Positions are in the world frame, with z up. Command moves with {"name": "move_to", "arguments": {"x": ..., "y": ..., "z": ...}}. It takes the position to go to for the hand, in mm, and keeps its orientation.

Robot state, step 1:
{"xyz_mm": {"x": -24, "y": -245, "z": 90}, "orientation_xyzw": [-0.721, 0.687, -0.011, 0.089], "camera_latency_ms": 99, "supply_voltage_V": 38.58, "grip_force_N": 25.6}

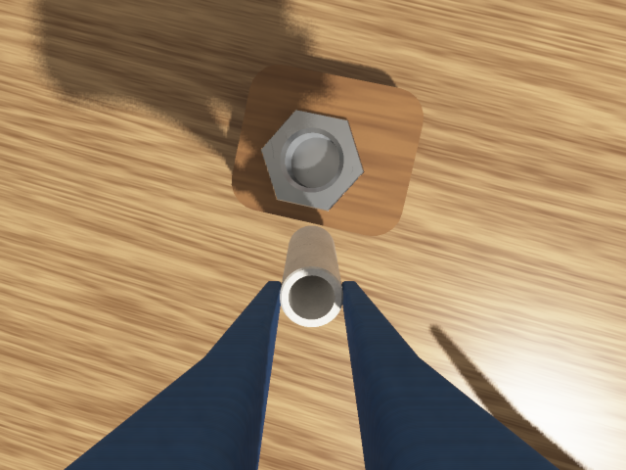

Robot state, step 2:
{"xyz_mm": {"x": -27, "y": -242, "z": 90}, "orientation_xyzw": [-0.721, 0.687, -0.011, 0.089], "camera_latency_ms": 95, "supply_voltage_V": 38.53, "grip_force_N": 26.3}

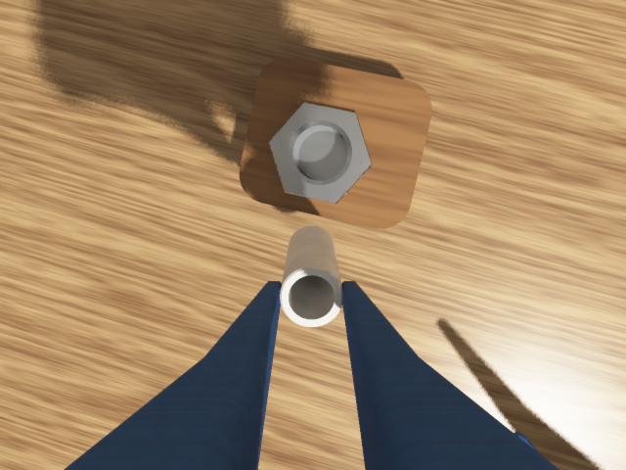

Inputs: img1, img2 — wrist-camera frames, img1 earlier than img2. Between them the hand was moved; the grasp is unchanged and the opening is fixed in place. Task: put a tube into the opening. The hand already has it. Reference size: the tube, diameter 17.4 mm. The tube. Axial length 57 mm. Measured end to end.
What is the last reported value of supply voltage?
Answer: 38.53 V

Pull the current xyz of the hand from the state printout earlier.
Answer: {"x": -27, "y": -242, "z": 90}

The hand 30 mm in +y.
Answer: {"name": "move_to", "arguments": {"x": -27, "y": -212, "z": 90}}
